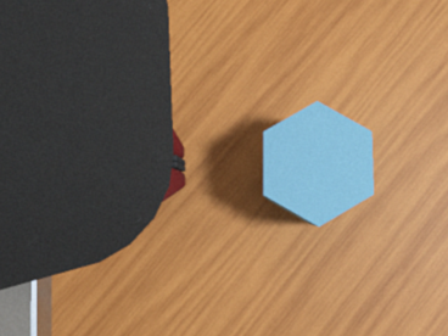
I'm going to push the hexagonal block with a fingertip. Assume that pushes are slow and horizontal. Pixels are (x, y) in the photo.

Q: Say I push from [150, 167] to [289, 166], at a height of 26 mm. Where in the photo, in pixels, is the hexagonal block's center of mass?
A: [313, 168]

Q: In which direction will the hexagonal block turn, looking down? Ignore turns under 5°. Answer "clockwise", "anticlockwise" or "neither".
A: neither
